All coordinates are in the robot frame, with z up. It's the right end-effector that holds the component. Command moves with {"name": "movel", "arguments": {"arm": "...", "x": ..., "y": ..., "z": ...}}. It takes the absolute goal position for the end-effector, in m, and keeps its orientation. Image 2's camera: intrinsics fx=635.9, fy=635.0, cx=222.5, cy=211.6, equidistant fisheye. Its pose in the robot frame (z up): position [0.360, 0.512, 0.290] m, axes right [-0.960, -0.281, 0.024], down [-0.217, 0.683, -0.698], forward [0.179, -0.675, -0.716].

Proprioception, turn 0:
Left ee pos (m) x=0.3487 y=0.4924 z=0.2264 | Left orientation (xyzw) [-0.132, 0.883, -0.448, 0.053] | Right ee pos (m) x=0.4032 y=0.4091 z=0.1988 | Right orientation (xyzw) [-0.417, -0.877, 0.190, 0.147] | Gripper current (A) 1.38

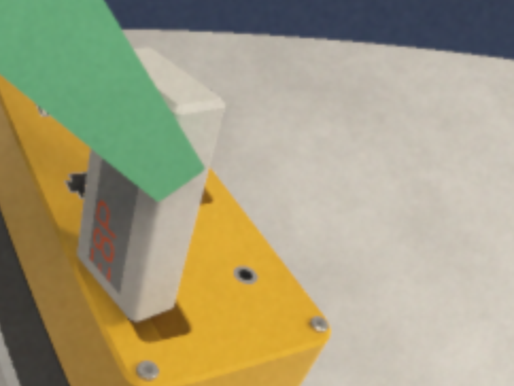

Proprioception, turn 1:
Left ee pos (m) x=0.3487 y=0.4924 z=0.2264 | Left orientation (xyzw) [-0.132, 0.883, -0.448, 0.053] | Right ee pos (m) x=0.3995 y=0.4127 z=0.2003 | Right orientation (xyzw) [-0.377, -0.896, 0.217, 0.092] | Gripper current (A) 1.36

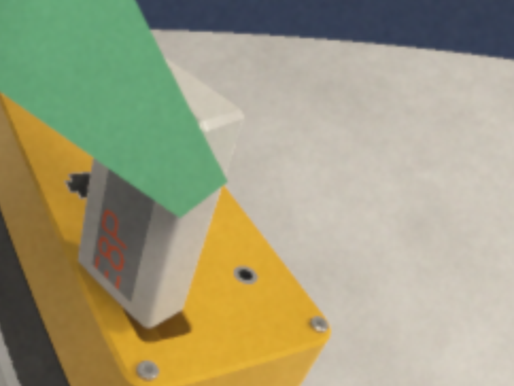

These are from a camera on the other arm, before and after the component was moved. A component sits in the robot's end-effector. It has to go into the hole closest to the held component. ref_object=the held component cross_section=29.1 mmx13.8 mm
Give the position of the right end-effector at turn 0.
x=0.4032 y=0.4091 z=0.1988
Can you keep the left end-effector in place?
{"name": "movel", "arguments": {"arm": "left", "x": 0.3487, "y": 0.4924, "z": 0.2264}}
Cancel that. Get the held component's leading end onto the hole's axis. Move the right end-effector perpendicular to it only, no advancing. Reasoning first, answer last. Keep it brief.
Now at x=0.3995 y=0.4127 z=0.2003
Move by x=-0.0039 y=-0.0036 z=-0.0016
x: 0.3995 - 0.0039 = 0.3956
y: 0.4127 - 0.0036 = 0.4091
z: 0.2003 - 0.0016 = 0.1987
=> {"name": "movel", "arguments": {"arm": "right", "x": 0.3956, "y": 0.4091, "z": 0.1987}}
